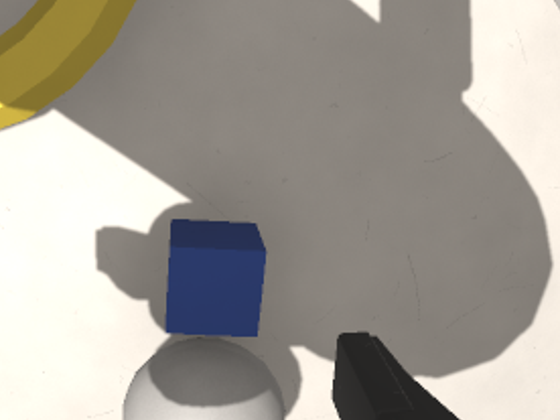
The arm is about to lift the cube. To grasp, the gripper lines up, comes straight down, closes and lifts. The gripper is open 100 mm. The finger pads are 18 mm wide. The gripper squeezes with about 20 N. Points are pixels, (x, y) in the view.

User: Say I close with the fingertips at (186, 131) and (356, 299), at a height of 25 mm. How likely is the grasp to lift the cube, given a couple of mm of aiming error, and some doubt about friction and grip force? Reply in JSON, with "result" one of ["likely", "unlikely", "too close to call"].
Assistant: {"result": "unlikely"}
